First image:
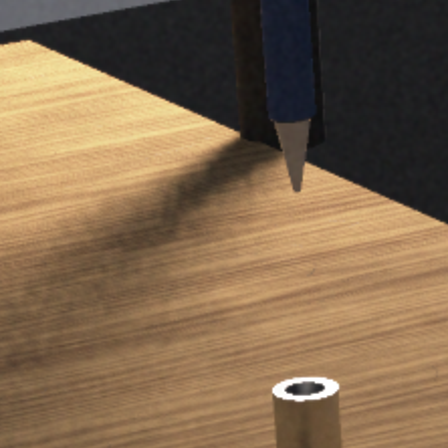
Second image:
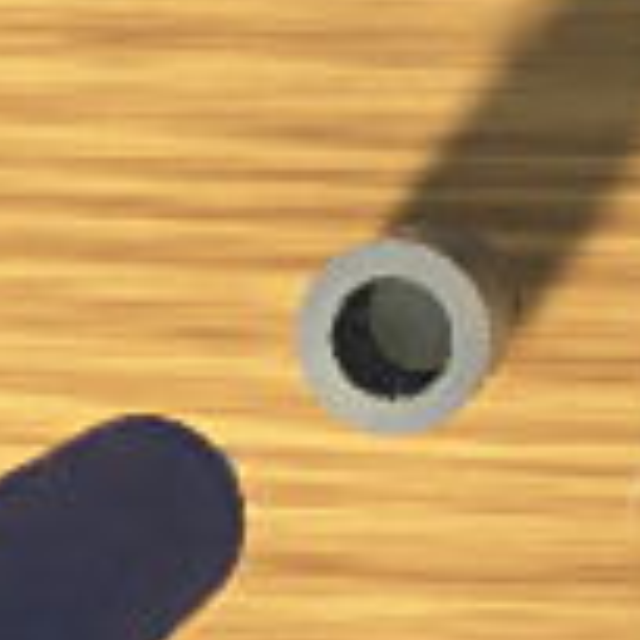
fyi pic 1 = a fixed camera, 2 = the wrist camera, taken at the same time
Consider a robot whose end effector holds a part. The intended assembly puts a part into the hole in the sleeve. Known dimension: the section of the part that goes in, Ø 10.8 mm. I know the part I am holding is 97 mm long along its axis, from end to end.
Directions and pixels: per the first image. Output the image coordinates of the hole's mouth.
(305, 388)
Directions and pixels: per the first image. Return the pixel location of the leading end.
(297, 191)
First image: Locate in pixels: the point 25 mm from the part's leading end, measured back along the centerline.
(291, 110)
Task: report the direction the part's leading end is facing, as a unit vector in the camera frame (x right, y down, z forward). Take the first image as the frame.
[0.14, 0.94, 0.32]
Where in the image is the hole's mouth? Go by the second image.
(391, 338)
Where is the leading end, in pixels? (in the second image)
(225, 459)
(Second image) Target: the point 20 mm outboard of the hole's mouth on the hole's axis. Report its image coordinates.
(357, 362)
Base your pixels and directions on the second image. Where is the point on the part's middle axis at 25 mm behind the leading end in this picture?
(139, 521)
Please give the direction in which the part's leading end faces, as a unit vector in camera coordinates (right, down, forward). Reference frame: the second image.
[0.19, -0.02, 0.98]
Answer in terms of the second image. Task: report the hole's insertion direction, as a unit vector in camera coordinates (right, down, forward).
[0.19, -0.02, 0.98]
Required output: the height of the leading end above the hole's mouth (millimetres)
61.9 mm
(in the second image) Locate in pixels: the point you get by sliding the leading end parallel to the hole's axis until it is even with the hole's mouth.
(363, 359)
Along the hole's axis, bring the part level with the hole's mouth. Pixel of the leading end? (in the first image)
(310, 384)
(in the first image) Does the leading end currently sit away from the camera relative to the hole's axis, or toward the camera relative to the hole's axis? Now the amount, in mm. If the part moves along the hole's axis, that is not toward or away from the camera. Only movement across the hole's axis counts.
Away, 3.1 mm
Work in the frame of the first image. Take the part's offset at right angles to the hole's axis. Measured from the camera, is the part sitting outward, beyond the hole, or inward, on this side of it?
Outward
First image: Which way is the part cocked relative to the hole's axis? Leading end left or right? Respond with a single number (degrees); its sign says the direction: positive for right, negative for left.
0
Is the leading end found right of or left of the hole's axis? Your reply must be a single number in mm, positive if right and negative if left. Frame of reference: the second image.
-2.8
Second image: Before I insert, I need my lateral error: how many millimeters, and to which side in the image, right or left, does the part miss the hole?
2.8 mm, left
